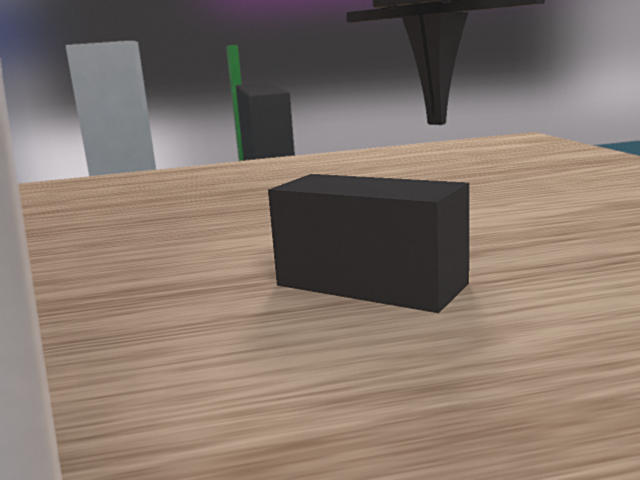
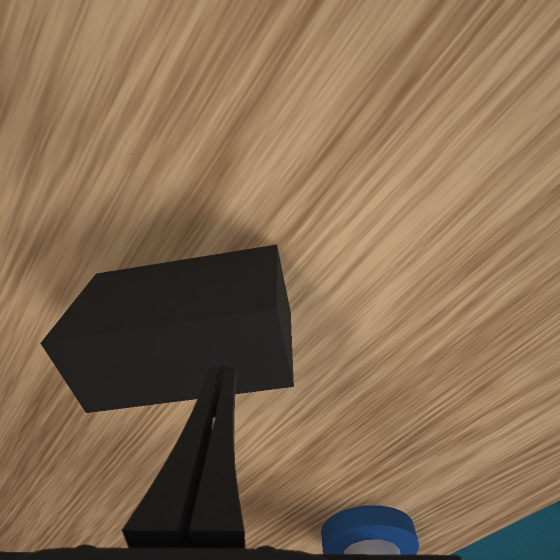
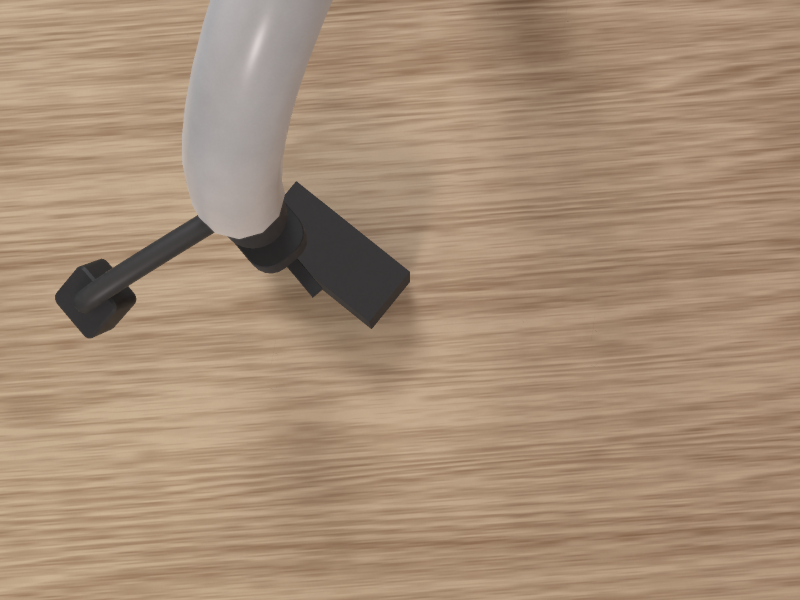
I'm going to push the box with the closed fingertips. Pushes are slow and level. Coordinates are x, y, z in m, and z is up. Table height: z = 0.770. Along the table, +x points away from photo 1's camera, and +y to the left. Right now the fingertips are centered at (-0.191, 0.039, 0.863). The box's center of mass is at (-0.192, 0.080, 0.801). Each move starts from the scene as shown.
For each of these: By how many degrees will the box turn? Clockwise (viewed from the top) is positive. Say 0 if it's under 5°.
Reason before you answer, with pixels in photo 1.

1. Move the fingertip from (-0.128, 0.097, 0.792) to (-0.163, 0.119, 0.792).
Center of mass: (368, 236)
Path: (338, 222) to (306, 239)
Looking along the push, its line passes 0.048 m right of the center of mass.
Pushing on the right turns it counterclockwise.
Answer: -22

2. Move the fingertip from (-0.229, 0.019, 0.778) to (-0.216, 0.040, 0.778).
Center of mass: (368, 236)
Path: (488, 288) to (444, 282)
Looking along the push, its line passes 0.002 m right of the center of mass.
That leaves almost no lever to turn it.
Answer: 0
